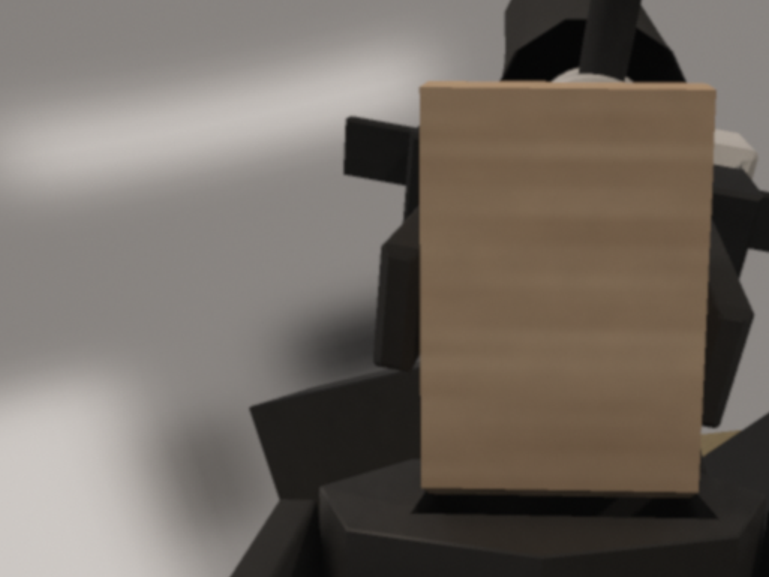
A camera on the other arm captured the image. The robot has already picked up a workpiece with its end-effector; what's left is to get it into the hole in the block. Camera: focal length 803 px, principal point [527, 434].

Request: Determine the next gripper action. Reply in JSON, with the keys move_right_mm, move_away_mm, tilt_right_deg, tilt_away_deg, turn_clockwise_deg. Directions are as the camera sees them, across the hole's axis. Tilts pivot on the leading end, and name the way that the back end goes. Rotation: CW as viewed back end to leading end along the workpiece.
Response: {"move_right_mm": 0.6, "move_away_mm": -0.4, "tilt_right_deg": 0, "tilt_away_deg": 0, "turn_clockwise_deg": 0}
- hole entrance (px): [561, 491]
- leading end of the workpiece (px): [557, 477]
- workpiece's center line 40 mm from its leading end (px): [563, 175]
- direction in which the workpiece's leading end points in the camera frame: [-0.01, 0.99, 0.14]
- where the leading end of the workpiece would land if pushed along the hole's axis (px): [557, 490]
